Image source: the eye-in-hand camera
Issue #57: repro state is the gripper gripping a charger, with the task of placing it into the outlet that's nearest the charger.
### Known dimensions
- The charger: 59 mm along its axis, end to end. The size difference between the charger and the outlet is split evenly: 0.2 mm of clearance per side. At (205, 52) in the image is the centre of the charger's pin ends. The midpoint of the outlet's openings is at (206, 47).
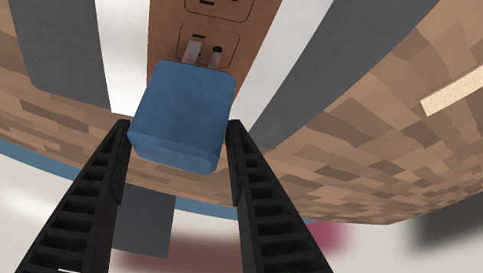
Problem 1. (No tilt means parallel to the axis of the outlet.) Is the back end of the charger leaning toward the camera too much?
No
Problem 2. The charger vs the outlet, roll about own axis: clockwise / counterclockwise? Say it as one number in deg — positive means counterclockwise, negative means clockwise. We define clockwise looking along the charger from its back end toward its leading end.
+9
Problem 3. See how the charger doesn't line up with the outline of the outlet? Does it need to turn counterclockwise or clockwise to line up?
clockwise
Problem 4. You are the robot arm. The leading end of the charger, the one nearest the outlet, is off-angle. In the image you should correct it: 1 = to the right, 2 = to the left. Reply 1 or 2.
2
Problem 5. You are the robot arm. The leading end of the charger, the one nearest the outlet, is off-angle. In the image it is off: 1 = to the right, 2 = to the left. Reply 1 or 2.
1
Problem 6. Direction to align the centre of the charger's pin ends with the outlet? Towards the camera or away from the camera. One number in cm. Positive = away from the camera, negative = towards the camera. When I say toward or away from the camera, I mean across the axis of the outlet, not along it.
-0.11
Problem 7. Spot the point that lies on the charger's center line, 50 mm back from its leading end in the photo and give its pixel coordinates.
(177, 139)
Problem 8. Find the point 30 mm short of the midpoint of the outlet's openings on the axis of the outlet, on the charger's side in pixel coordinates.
(200, 93)
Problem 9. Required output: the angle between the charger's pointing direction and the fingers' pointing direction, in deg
25°
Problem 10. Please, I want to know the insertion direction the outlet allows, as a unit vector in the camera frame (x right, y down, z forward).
[0.12, -0.82, 0.56]
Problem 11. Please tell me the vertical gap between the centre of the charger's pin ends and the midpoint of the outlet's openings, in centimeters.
0.27 cm
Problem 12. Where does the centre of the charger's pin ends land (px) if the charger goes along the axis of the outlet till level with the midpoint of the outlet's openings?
(206, 48)
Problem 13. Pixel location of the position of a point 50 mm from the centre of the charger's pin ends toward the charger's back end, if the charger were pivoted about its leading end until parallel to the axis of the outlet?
(194, 139)
